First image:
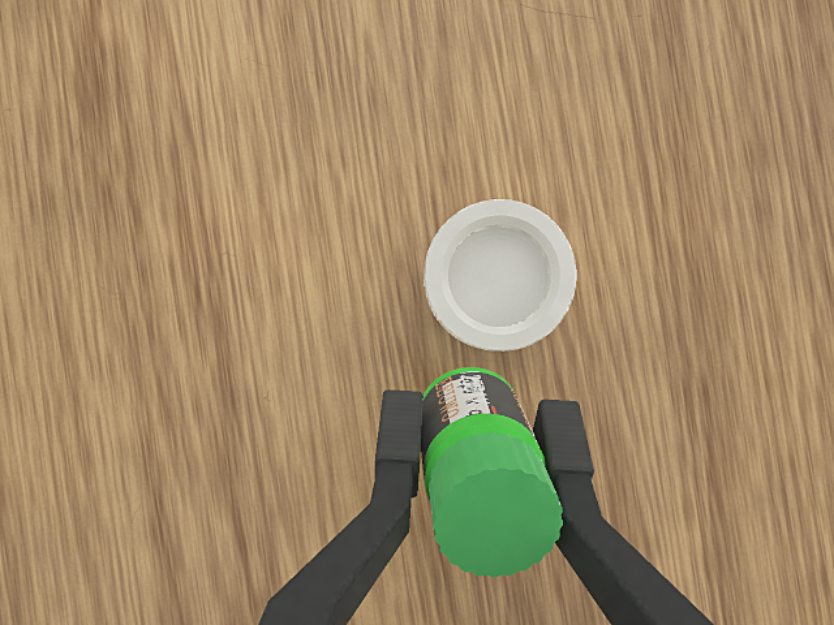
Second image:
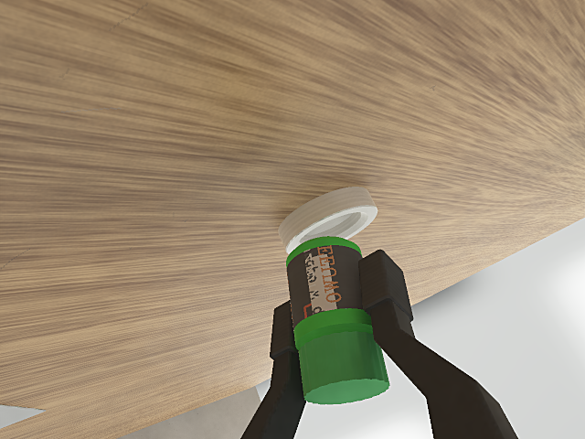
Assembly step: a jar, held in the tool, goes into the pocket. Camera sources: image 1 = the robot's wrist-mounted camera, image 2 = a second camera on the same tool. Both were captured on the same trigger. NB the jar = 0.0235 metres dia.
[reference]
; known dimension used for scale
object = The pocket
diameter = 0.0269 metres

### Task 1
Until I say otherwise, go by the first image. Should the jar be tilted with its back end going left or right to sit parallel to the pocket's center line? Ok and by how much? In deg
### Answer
3.1° left
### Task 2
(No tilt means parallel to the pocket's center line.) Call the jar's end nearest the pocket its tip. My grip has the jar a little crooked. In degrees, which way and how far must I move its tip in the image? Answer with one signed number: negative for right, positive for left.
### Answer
-3.1°
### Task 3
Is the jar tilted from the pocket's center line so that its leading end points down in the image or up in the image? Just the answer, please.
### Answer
Up
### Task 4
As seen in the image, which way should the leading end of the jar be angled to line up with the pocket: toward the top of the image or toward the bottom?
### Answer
bottom
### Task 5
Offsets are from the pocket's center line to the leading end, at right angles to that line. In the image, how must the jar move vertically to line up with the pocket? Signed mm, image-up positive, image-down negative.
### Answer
+33.3 mm
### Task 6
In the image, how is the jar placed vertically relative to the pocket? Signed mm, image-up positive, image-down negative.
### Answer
-33.3 mm
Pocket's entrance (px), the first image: (500, 274)
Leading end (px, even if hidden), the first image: (467, 410)
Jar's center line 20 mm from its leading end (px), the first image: (479, 455)
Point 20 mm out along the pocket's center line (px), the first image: (511, 265)
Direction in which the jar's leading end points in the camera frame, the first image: [-0.05, -0.33, 0.94]
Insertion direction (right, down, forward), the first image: [0.00, 0.03, 1.00]
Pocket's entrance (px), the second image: (332, 232)
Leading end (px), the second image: (322, 253)
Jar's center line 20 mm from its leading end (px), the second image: (333, 312)
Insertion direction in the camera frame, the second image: [-0.38, -0.86, 0.33]
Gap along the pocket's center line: 15.1 mm
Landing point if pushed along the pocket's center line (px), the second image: (303, 212)
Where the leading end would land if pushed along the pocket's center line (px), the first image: (462, 403)
